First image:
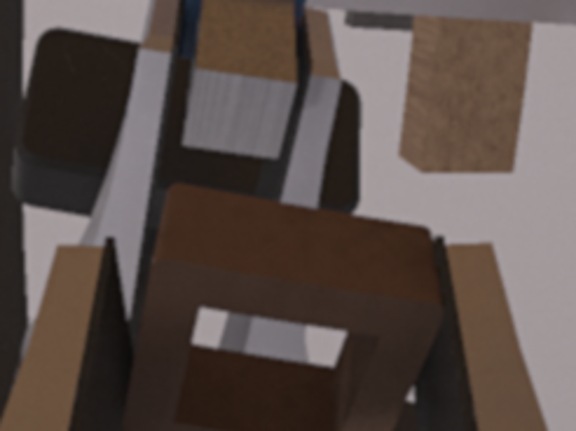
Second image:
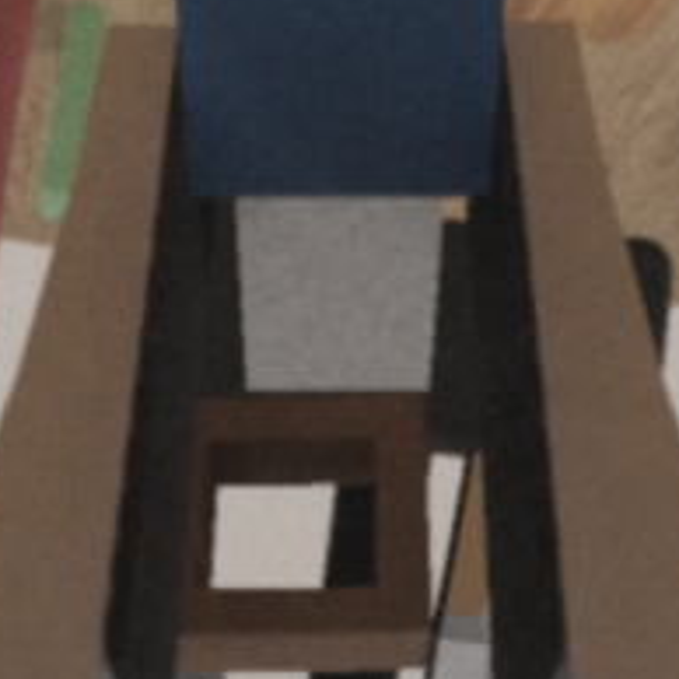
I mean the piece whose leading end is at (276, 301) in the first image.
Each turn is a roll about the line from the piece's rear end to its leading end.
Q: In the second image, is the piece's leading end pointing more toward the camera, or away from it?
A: toward

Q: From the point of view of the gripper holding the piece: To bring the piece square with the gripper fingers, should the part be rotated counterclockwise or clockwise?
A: counterclockwise

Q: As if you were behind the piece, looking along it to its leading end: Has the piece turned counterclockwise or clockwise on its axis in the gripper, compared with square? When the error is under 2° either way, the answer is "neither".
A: clockwise

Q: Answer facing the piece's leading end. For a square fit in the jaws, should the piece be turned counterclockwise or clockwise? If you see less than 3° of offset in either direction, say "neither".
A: clockwise

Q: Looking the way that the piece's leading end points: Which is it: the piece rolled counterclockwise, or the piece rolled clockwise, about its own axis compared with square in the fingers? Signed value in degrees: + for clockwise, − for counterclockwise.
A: 11.7
